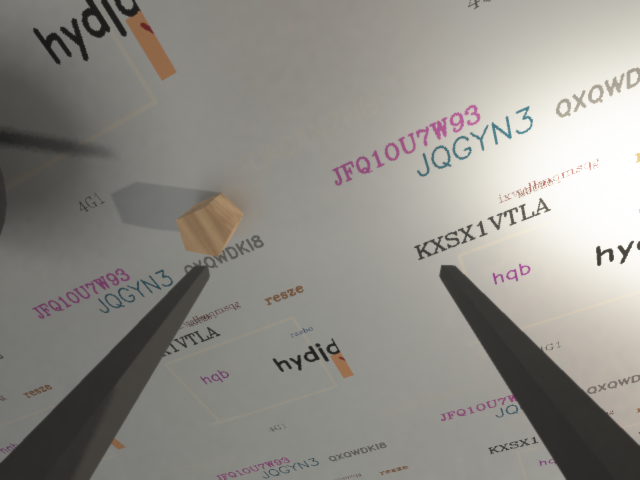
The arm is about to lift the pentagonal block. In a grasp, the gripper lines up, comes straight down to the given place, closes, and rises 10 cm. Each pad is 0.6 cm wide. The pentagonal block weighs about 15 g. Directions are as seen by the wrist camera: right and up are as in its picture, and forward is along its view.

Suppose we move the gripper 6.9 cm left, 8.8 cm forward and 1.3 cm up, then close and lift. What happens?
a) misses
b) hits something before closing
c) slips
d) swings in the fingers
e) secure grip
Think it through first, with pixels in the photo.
Open fingertips: [157, 238] and [287, 238]
Their height above the table: 1.8 cm
Way in: clear.
The fingers overlap it by 1.4 cm from their tips.
Width at the pads: 2.5 cm
Once gripped, the pads press on it about 20° from head-on.
Weight: about 15 g
Center of mass: [211, 224], 1.0 cm horizontally from the middle of where it's gripped
The pads can hold that.
Answer: e
